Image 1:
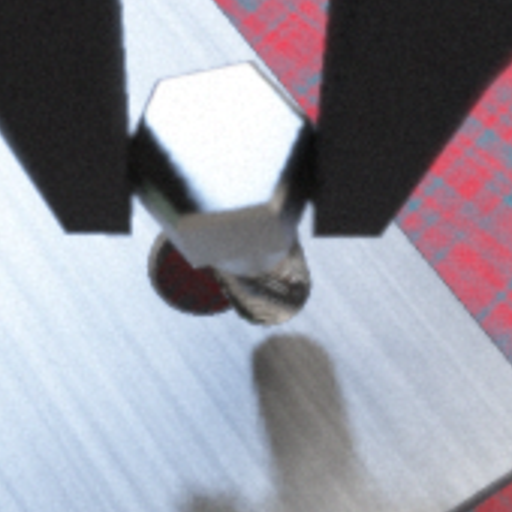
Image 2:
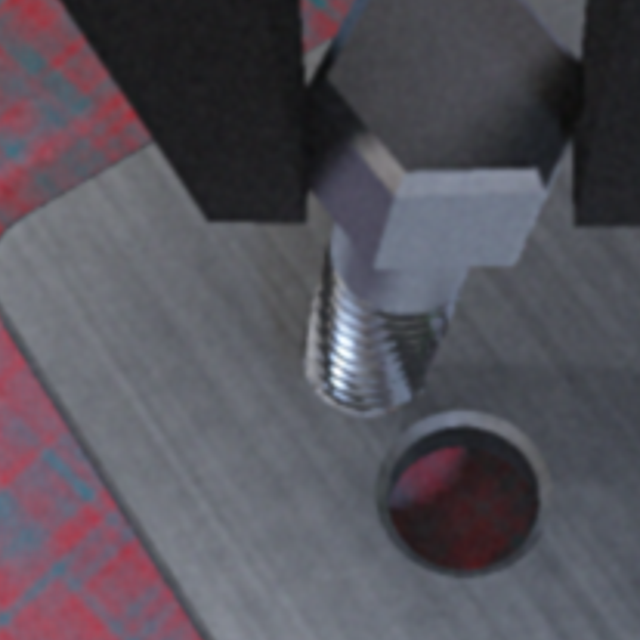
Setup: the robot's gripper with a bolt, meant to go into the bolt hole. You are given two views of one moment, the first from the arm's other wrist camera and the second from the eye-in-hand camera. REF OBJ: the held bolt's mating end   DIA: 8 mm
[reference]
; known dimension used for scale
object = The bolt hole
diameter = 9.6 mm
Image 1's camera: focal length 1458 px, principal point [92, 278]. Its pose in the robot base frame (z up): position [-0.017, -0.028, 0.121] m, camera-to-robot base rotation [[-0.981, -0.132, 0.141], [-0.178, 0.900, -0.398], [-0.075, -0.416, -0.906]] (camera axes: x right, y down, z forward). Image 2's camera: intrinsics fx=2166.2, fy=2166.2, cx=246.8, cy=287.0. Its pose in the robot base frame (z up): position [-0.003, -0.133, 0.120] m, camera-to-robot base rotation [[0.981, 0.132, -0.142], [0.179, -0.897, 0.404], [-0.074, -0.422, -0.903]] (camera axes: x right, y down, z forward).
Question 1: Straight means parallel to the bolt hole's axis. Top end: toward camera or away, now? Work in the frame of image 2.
away
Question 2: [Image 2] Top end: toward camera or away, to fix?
toward
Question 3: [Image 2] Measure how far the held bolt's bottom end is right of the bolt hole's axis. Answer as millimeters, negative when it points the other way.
-5.9
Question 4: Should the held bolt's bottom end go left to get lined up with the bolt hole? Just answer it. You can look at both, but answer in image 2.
no
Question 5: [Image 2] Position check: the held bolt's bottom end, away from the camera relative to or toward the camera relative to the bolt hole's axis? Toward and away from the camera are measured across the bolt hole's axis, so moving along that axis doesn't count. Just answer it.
away
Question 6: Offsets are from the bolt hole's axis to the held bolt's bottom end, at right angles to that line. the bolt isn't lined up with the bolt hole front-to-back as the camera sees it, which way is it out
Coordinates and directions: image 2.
back, away from the camera
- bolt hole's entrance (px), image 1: [203, 264]
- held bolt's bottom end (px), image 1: [268, 286]
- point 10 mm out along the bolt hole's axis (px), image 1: [202, 217]
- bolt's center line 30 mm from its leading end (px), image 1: [214, 144]
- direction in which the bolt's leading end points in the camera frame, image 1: [0.24, 0.35, 0.91]
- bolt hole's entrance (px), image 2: [463, 493]
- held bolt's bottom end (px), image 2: [365, 361]
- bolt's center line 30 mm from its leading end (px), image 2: [452, 83]
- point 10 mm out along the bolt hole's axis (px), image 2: [466, 435]
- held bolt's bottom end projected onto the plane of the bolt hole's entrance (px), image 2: [368, 407]
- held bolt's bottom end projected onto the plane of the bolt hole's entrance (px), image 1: [266, 318]
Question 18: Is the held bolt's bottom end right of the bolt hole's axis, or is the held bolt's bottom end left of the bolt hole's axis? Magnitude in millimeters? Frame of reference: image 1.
right, 6.2 mm
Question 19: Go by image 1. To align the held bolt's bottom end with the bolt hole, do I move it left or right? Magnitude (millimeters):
left, 6.2 mm
